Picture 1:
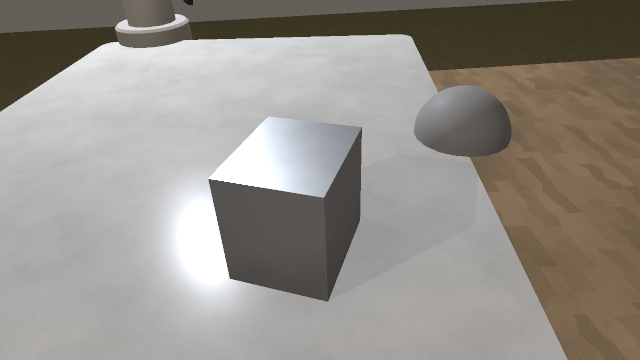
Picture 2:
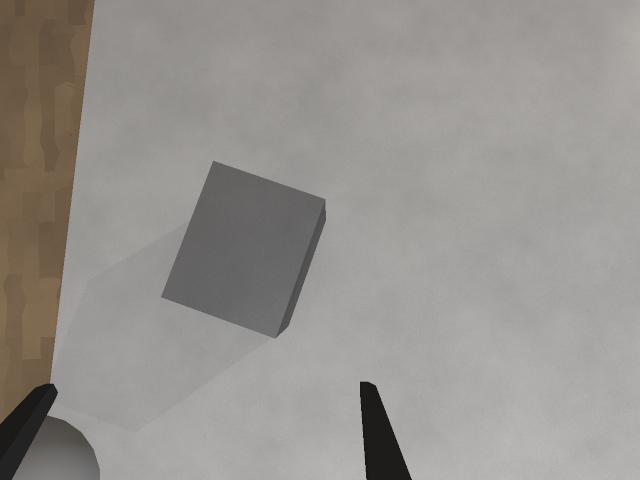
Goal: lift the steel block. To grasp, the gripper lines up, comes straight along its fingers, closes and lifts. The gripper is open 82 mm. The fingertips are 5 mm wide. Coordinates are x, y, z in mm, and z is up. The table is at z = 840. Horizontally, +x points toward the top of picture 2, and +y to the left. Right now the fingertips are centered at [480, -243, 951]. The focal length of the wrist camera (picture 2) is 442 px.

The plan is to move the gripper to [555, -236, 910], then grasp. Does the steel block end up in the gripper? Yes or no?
No
